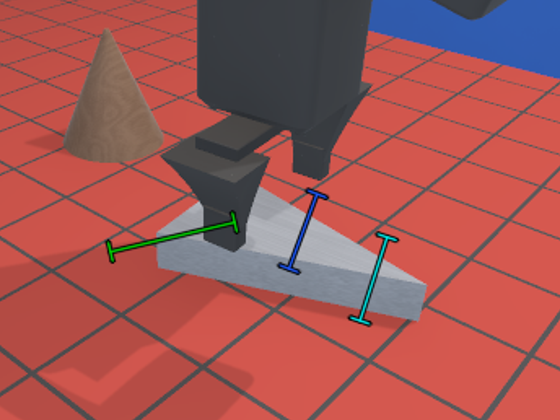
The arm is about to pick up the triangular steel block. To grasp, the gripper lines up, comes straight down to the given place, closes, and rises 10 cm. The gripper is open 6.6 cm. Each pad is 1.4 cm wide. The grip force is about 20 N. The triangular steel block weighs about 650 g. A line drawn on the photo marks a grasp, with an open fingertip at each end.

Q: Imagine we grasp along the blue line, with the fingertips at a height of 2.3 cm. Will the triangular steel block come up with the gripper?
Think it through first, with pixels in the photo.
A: Open fingertips: (289, 268) and (317, 194)
Way in: clear.
Between the pads: nothing. They close 0.3 cm short of it.
Answer: No.
